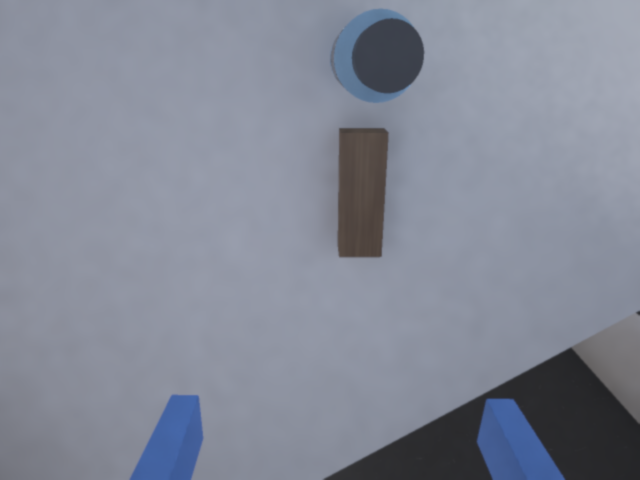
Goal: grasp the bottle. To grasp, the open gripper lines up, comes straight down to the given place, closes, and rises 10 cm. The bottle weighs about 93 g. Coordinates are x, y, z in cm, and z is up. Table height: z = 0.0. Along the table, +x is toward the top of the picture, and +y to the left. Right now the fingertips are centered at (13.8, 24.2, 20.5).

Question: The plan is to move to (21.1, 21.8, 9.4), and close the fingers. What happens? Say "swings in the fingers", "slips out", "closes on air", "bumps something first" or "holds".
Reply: closes on air

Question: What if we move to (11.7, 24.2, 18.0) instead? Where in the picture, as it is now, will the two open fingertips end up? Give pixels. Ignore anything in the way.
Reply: (224, 411) and (450, 414)

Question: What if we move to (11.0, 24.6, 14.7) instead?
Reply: (231, 367) and (418, 369)
